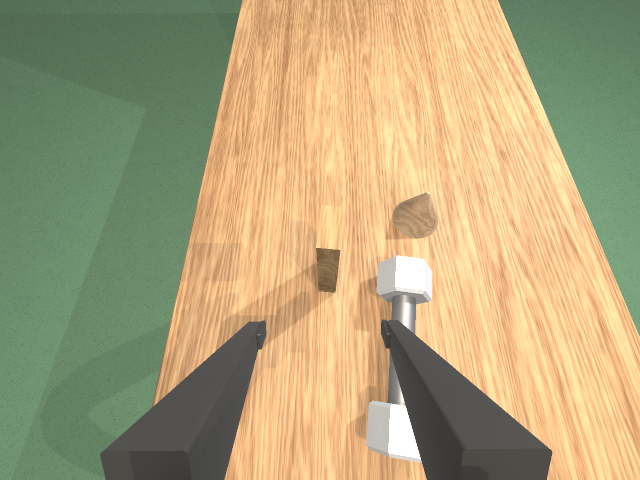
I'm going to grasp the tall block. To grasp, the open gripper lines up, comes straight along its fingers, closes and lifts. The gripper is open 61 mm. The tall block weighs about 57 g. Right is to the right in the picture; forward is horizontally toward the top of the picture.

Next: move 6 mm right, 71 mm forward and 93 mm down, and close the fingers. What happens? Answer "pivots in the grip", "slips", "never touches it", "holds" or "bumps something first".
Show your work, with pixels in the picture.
Open fingertips: (296, 265) and (364, 264)
Their height above the table: 85 mm
Way in: clear.
The fingers overlap it by 6 mm from their tips.
Width at the pads: 19 mm
Once gripped, the pads press on it head-on.
Weight: about 57 g
Center of mass: (329, 255)
The pads can hold that.
Answer: holds

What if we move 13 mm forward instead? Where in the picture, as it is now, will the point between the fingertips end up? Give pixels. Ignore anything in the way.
(323, 303)

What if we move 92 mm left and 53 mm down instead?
(189, 341)
